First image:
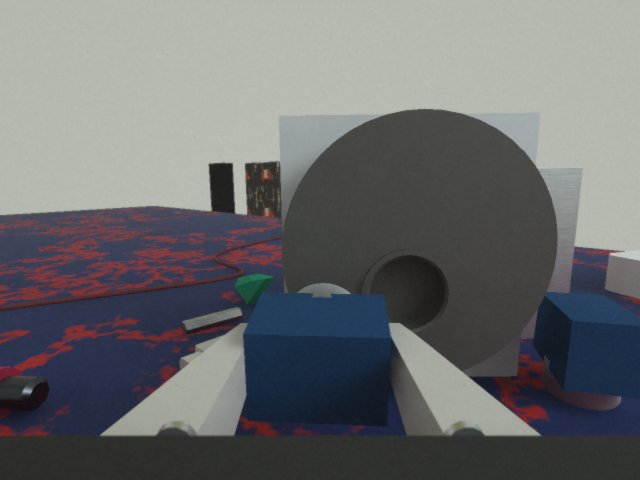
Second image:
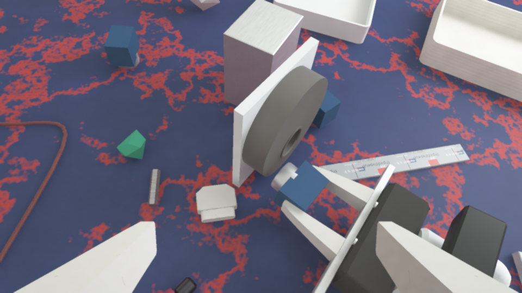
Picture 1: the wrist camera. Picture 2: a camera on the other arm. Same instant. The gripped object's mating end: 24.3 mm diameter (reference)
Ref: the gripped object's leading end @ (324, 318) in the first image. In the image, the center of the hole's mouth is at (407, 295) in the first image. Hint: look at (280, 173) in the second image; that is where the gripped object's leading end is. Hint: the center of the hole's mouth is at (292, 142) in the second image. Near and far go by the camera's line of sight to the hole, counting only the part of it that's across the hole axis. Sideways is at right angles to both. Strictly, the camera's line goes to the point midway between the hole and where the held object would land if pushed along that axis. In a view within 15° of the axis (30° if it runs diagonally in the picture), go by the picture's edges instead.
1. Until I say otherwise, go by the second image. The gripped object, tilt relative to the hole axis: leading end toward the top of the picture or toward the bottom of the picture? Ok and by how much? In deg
Up, 5°

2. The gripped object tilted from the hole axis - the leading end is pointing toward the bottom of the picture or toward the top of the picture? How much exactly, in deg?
Up, 5°

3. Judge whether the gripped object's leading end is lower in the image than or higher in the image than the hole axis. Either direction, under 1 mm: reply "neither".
Lower

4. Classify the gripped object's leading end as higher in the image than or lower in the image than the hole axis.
Lower

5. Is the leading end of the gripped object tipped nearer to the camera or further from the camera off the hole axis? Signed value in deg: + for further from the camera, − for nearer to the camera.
-1

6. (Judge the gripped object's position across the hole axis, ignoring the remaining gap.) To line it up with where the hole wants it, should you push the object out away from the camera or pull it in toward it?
Push out
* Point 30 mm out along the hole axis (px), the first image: (435, 331)
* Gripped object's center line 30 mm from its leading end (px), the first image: (317, 372)
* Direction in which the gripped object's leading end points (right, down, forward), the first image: [0.06, -0.23, 0.97]
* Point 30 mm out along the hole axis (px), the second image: (322, 162)
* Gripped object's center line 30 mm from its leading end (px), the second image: (310, 197)
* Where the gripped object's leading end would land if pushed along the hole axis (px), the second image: (272, 168)
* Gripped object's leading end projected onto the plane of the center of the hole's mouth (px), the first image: (323, 309)
